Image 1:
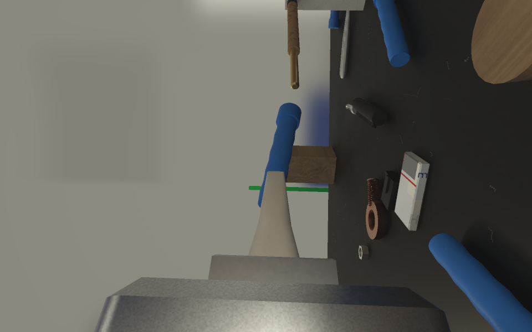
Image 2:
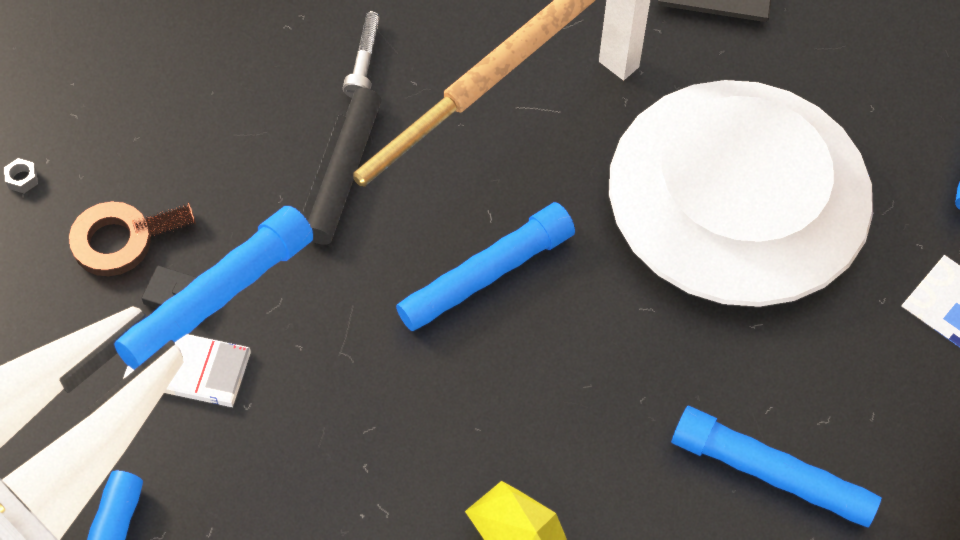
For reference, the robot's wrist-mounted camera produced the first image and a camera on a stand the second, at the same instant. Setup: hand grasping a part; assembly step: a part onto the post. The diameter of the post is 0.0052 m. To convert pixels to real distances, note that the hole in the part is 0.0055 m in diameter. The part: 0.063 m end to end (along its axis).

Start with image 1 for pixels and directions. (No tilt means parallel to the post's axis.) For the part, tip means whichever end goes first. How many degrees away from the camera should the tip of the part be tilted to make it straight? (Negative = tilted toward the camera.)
-3.1°
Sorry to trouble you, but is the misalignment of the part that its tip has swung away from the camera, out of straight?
Yes
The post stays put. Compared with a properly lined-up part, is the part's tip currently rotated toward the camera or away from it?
The tip is rotated 3.1° away from the camera.
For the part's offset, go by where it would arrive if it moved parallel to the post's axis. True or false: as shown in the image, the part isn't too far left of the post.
False
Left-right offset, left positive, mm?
3.1 mm
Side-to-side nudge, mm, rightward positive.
3.1 mm
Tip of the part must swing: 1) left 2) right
1
